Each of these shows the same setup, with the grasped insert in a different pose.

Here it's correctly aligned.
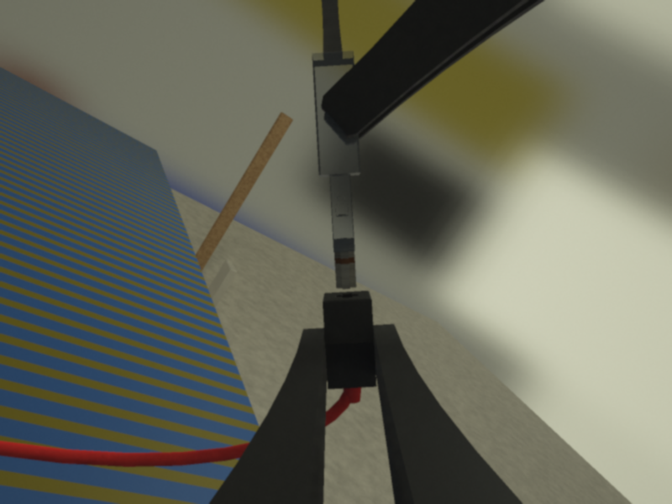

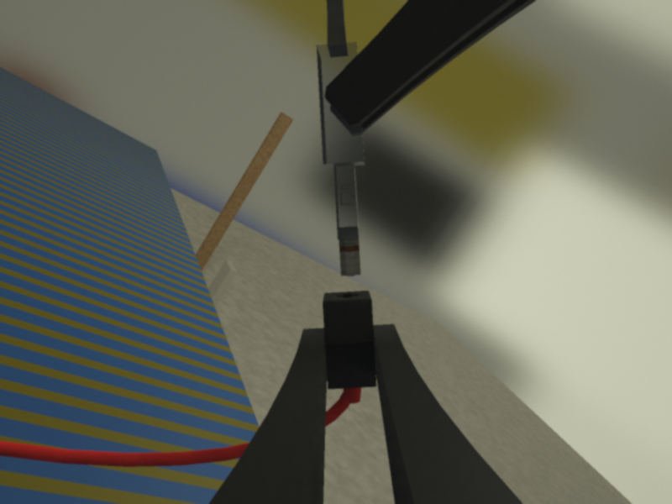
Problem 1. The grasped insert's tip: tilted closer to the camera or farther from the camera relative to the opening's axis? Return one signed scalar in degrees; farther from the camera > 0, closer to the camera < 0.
0.0
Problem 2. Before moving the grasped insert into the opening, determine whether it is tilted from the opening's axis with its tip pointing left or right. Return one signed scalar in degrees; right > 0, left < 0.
0.0
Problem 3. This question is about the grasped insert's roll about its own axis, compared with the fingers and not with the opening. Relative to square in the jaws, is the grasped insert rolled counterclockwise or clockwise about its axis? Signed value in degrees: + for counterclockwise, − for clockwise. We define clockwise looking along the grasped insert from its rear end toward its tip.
0.0

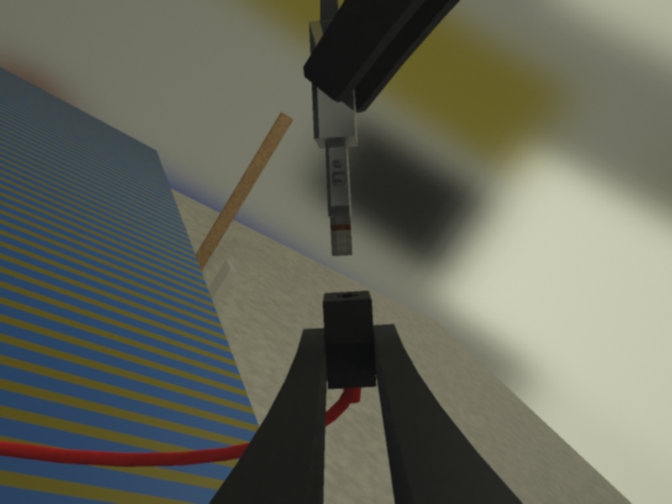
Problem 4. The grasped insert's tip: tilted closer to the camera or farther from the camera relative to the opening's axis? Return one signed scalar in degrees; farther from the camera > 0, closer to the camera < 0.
-5.3
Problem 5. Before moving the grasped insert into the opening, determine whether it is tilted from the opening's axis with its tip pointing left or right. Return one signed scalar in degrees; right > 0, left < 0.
-0.6
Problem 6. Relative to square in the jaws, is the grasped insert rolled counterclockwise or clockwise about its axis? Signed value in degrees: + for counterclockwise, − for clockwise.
+12.4

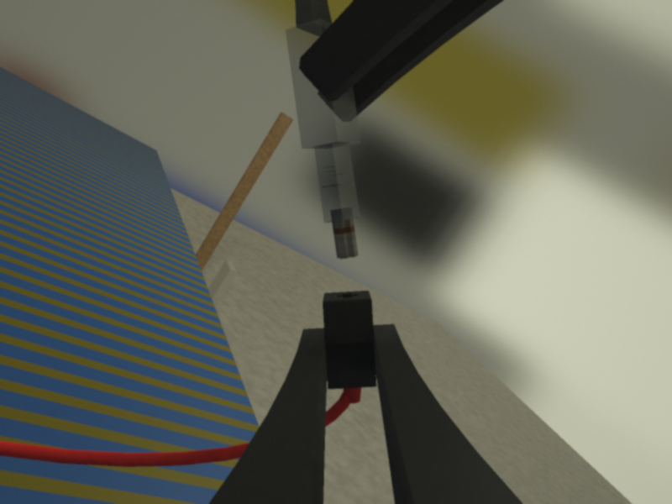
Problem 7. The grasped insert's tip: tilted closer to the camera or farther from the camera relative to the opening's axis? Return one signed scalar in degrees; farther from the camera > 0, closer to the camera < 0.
+0.9
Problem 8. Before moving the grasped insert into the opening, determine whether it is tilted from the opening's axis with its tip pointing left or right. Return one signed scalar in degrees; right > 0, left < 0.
+4.7
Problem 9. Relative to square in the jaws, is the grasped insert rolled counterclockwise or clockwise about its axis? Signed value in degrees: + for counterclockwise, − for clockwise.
-17.7

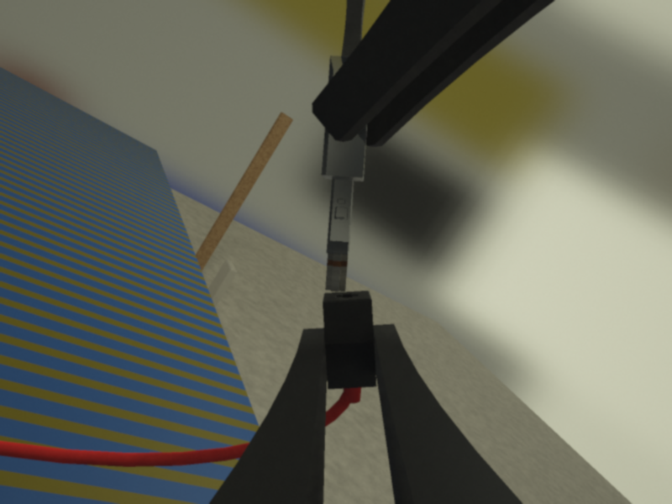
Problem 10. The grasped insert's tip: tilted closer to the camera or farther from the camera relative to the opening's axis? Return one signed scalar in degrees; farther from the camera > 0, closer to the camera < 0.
-1.5
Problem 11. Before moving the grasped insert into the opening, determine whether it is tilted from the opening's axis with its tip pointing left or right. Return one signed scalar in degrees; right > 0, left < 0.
-7.4
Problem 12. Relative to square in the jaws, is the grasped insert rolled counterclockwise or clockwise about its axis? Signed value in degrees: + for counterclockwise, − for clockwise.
+22.3

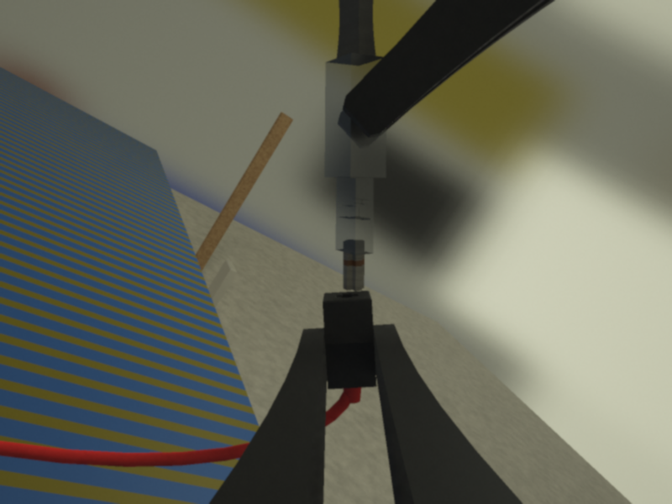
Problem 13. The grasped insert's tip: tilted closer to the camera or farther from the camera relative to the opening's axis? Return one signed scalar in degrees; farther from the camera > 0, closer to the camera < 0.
+3.4
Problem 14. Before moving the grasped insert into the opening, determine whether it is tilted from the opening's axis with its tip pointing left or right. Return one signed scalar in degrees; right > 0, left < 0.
-3.6
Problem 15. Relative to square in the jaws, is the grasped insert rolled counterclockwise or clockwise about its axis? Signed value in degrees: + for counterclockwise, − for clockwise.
+25.7

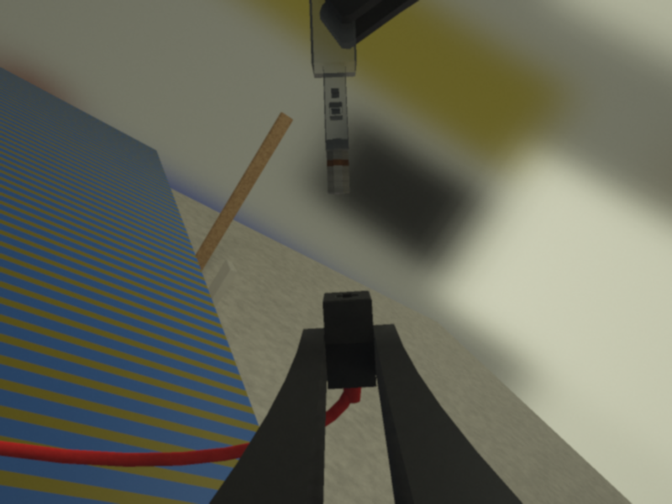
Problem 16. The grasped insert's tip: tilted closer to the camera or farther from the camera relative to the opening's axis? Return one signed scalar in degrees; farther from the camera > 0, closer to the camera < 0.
-1.3
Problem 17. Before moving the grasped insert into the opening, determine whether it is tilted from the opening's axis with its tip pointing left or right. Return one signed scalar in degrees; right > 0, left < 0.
-1.3

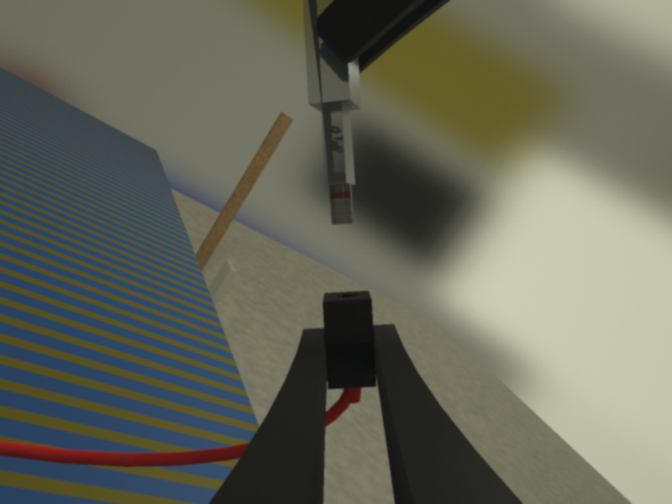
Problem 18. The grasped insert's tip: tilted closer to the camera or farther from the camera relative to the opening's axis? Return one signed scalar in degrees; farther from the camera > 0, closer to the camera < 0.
-1.3
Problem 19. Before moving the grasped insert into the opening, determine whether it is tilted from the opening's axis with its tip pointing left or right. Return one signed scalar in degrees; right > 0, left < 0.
0.0
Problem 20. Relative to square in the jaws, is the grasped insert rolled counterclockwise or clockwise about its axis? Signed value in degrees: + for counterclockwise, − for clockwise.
-13.2
